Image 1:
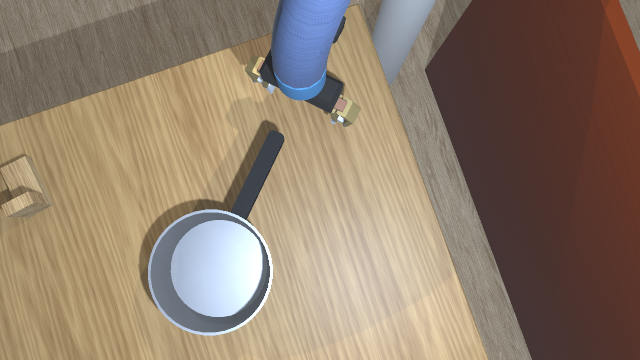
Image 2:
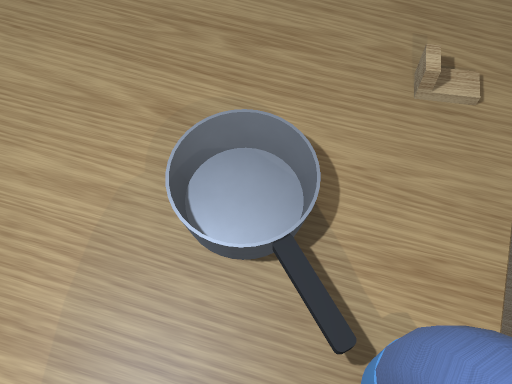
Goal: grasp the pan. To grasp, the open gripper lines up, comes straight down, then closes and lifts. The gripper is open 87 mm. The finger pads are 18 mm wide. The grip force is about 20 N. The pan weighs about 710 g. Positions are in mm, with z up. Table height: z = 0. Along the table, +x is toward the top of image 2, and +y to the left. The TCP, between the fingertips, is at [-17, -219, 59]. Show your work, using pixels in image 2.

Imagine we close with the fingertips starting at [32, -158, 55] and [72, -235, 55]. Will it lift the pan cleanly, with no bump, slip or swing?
Open fingertips: [296, 352] and [376, 308]
Their height above the table: 55 mm
Way in: clear.
The fingers overlap it by 6 mm from their tips.
Width at the pads: 21 mm
Once gripped, the pads press on it head-on.
Weight: about 710 g
Center of mass: [246, 196], 174 mm horizontally from the middle of where it's gripped
That's more twist than the pads can resist.
Answer: No
